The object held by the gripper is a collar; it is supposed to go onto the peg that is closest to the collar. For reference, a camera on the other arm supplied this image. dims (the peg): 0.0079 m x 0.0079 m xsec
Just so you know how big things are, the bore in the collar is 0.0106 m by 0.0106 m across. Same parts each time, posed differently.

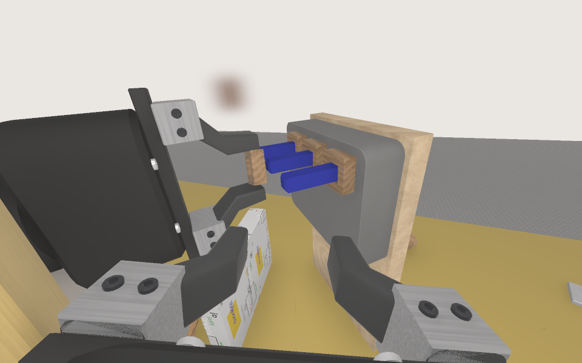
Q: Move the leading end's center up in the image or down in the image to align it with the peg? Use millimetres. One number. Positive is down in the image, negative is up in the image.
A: +0.5

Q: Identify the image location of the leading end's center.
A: [261, 166]

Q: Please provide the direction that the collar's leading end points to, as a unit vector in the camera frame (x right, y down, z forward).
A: [0.92, -0.14, 0.36]

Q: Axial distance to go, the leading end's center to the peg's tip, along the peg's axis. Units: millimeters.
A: 2.9 mm

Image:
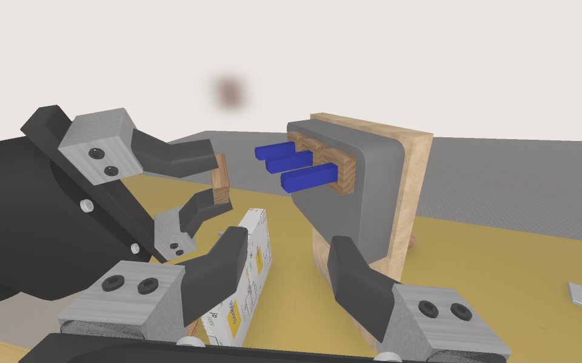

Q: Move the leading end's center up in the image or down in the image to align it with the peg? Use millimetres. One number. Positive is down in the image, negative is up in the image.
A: -2.5

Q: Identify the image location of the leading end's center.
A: [226, 178]

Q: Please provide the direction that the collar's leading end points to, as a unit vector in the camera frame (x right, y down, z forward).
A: [0.92, -0.10, 0.37]

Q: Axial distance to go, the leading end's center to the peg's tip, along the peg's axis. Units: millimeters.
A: 24.8 mm

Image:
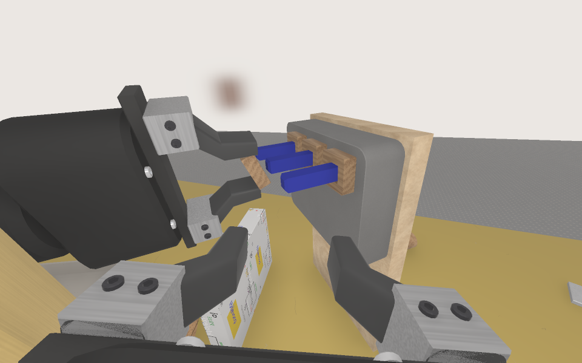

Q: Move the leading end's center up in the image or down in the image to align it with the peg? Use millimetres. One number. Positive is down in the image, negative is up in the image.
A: +1.6

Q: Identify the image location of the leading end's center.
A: [259, 165]

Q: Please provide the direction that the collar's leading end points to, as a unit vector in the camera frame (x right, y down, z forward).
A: [0.84, -0.54, 0.12]

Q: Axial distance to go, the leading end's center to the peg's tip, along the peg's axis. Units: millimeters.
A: 4.4 mm

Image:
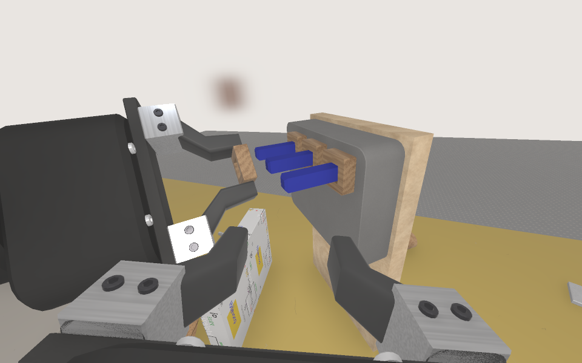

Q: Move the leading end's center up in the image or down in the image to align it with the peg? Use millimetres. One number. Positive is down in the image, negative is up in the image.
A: +2.4

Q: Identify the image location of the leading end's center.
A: [249, 165]

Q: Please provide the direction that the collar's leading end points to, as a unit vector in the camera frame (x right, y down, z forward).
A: [0.89, -0.25, 0.37]

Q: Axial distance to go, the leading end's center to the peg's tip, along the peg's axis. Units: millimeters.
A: 10.2 mm

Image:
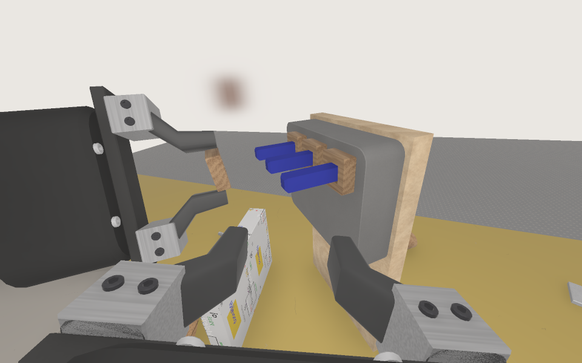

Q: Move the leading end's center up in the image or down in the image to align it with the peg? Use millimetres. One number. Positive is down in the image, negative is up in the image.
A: +4.5

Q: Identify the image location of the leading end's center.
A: [224, 166]

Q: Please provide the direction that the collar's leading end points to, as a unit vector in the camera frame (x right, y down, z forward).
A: [0.91, -0.32, 0.25]

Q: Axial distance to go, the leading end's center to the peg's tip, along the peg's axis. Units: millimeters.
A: 24.1 mm

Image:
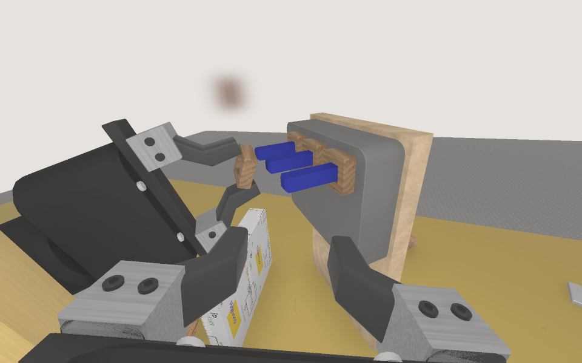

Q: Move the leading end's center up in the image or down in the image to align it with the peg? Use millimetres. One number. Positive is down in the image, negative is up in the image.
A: +1.7

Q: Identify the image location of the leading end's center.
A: [250, 166]

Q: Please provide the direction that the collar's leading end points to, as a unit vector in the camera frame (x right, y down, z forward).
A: [0.89, 0.08, 0.45]

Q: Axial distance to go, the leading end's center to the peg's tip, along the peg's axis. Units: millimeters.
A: 8.8 mm

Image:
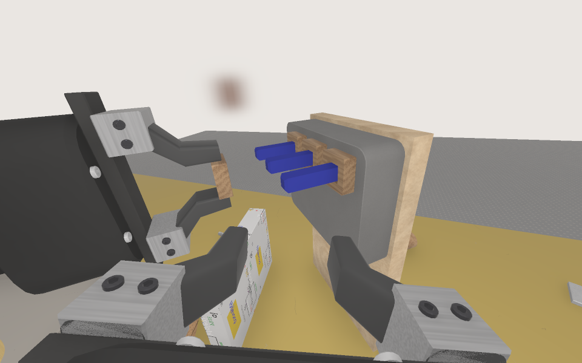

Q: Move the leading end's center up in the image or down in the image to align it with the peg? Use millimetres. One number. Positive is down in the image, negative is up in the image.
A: 0.0

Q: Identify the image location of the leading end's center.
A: [227, 174]

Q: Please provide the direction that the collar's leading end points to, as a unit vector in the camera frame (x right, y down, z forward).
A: [0.92, -0.22, 0.32]

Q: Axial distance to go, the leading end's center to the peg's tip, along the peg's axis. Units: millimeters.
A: 23.3 mm

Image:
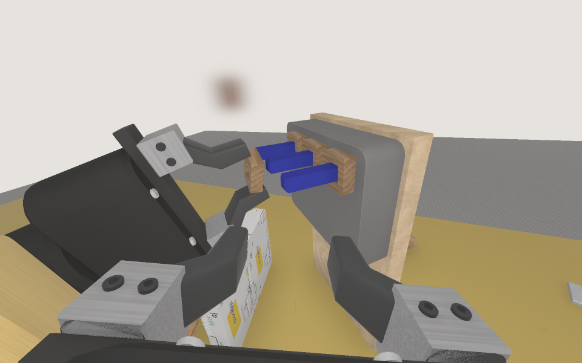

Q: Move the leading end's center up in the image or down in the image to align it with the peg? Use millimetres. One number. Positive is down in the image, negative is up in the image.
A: -1.2

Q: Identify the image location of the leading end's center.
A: [259, 169]

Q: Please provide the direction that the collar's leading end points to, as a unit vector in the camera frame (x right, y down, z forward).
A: [0.92, -0.10, 0.37]

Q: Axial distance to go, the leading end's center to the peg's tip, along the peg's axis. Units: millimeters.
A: 4.1 mm
